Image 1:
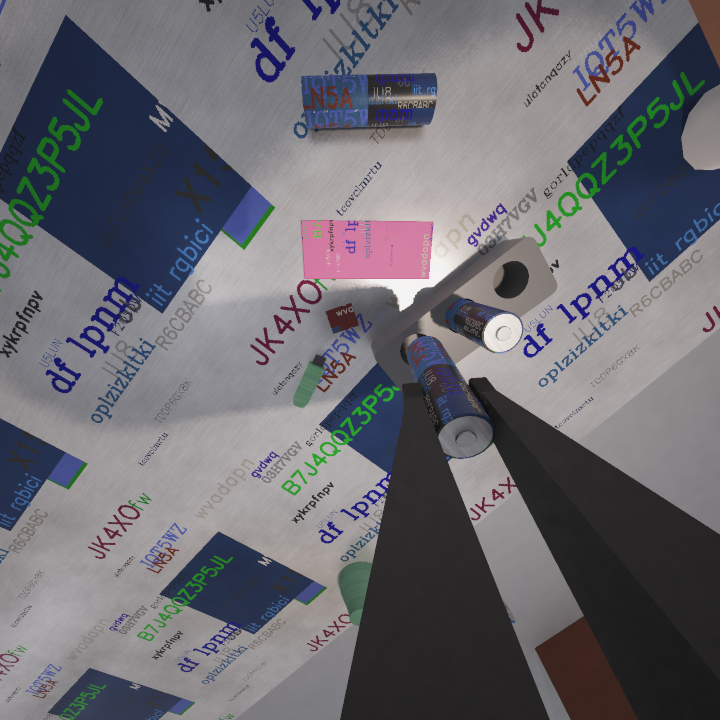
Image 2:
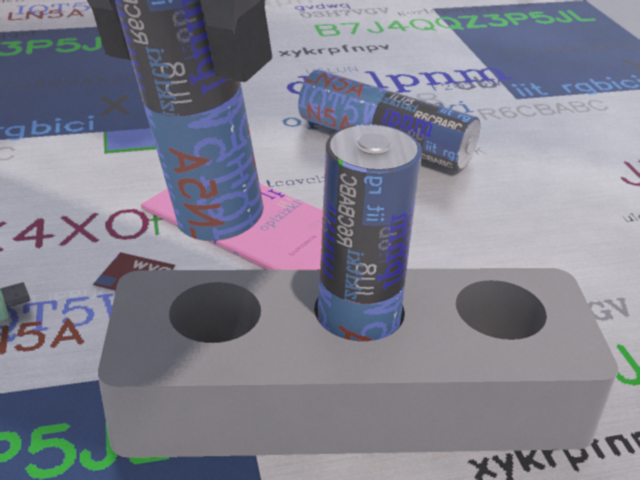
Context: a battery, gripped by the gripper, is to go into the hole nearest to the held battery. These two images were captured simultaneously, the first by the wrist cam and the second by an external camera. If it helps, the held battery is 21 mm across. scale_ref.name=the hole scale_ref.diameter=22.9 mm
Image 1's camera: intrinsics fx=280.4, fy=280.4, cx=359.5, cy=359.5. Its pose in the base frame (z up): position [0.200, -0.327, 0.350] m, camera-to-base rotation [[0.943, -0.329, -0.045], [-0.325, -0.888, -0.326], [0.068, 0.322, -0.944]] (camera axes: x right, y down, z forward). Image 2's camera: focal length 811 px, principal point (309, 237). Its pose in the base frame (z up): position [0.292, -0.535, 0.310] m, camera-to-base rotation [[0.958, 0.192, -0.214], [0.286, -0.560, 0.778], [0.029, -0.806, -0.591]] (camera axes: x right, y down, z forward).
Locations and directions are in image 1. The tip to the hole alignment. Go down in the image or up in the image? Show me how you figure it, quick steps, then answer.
Tip at (424, 352), hole at (417, 350)
Gap along the axis ≈ 25.1 mm
Pushed straight in, it lands at (413, 341)
Its miss has a component of 9.2 px up in the image
Scale that way ≈ 1.46 px/mm
Offset = 9.2 / 1.46 = 6.3 mm
=> Down

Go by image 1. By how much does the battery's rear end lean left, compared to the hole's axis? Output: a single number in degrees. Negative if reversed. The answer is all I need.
4

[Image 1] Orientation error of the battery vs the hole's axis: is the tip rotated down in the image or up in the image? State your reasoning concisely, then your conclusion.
Tip at (424, 352)
50 mm back along its center line: (449, 404)
If it were straight, that would be at (460, 389)
The difference has a component of 15.3 px down in the image
At about 2.22 px/mm, that's 15.3 / 2.22 = 6.9 mm
Its rear end leans asin(6.9 / 50) = 8° that way, so its tip points up in the image
=> Up

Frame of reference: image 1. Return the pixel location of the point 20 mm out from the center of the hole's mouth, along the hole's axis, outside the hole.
(425, 360)

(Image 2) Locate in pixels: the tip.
(220, 213)

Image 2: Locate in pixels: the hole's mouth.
(215, 311)

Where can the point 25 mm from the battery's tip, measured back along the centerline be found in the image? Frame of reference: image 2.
(199, 124)

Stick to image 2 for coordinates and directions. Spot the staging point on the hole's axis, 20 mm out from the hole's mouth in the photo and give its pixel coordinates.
(211, 247)

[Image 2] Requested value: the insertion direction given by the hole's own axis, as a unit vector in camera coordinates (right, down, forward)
[-0.03, 0.81, 0.59]

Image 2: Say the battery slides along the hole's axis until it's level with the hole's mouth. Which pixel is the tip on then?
(224, 294)

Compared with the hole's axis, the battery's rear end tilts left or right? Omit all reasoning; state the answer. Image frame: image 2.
Left

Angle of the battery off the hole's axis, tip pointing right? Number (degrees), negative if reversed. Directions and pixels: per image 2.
8

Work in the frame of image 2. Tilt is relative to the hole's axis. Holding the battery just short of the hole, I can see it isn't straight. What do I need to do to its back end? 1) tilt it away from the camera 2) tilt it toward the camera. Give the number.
1
